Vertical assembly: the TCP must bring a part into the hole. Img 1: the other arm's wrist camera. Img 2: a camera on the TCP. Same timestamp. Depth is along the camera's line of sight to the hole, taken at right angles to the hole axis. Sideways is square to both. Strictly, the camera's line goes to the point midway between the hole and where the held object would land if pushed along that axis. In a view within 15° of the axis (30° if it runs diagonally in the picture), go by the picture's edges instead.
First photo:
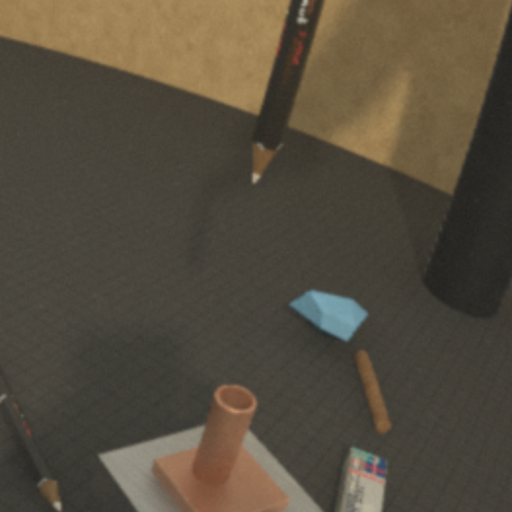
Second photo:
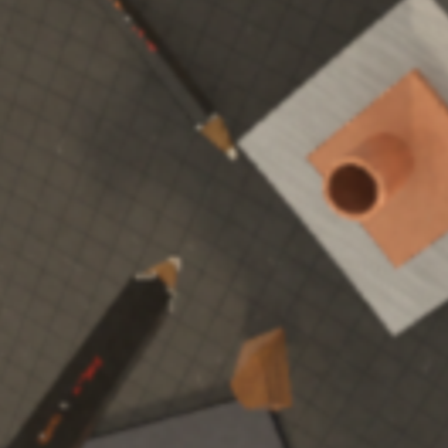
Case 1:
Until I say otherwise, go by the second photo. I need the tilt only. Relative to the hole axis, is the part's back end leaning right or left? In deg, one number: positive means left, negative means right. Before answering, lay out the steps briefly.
Leading end at (175, 258)
50 mm back along its center line: (81, 396)
If it were straight, that would be at (57, 344)
The difference has a component of 25.0 px right
At about 5.68 px/mm, that's 25.0 / 5.68 = 4.4 mm
Its back end leans asin(4.4 / 50) = 5° that way, so its leading end points left
So: -5
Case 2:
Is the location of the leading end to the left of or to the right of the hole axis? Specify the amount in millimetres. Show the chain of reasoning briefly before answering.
Leading end at (175, 258), hole at (352, 189)
Gap along the axis ≈ 84.2 mm
Pushed straight in, it lands at (298, 172)
Its miss has a component of 56.1 px left
Scale that way ≈ 3.81 px/mm
Offset = 56.1 / 3.81 = 14.7 mm
So: Left, 14.7 mm
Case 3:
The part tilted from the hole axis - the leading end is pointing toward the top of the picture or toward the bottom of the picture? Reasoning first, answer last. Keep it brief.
Leading end at (175, 258)
50 mm back along its center line: (81, 396)
If it were straight, that would be at (57, 344)
The difference has a component of 46.4 px toward the bottom of the picture
At about 5.49 px/mm, that's 46.4 / 5.49 = 8.5 mm
Its back end leans asin(8.5 / 50) = 10° that way, so its leading end points toward the top of the picture
So: Up
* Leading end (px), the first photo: (253, 181)
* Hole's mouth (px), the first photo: (236, 398)
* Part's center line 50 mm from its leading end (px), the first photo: (295, 44)
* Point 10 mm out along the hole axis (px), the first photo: (242, 377)
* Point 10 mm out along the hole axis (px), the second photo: (342, 197)
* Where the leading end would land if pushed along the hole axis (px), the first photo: (201, 383)
